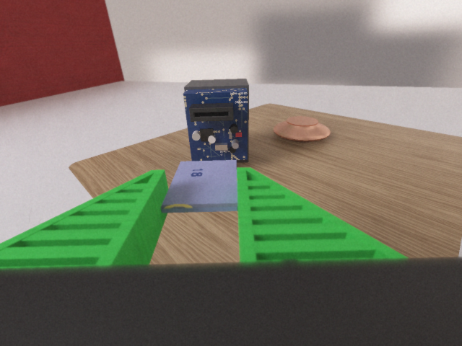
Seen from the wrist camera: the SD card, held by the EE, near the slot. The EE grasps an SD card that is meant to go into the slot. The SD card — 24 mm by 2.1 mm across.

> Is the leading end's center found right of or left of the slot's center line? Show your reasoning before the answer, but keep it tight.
Leading end at [208, 162], slot at [211, 114]
Gap along the axis ≈ 76.1 mm
Pushed straight in, it lands at [218, 114]
Its miss has a component of 6.2 px right
Scale that way ≈ 1.39 px/mm
Offset = 6.2 / 1.39 = 4.5 mm
So: right

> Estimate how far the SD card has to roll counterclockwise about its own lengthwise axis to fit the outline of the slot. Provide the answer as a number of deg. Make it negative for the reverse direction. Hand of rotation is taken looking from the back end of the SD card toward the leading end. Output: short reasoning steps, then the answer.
Across its leading end, its midline runs from [181, 163] to [236, 161]
Matched to the slot, that would run from [181, 163] to [236, 161]
So it's rolled about 0°
So: 0
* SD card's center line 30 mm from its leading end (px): [200, 205]
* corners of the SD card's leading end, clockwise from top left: [180, 161], [236, 159], [236, 164], [181, 165]
